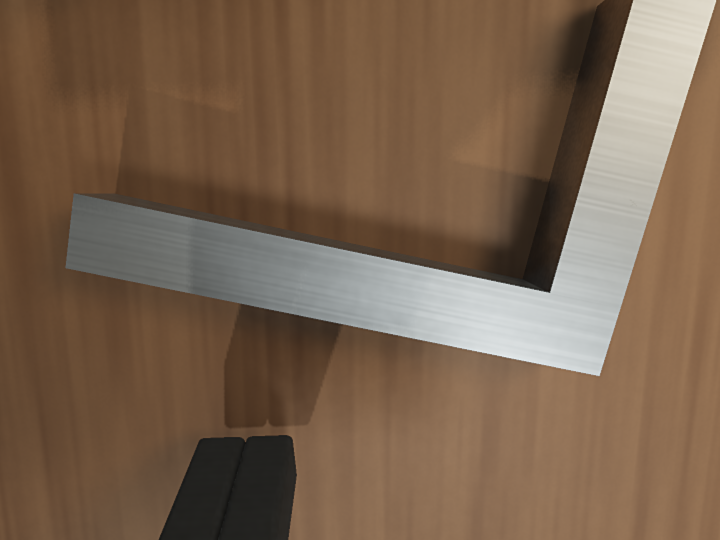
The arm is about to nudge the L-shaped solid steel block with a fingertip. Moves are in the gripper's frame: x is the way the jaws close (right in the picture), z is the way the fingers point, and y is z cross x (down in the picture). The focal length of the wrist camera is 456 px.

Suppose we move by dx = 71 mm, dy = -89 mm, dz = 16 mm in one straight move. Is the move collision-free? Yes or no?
No
